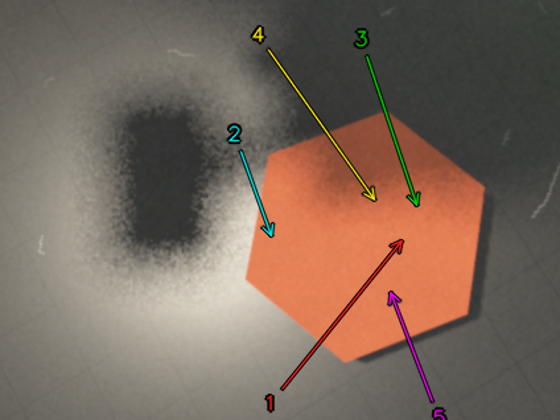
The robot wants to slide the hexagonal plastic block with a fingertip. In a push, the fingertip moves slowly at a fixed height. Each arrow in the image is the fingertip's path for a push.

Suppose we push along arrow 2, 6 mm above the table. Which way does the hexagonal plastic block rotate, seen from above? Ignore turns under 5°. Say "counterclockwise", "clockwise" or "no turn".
counterclockwise
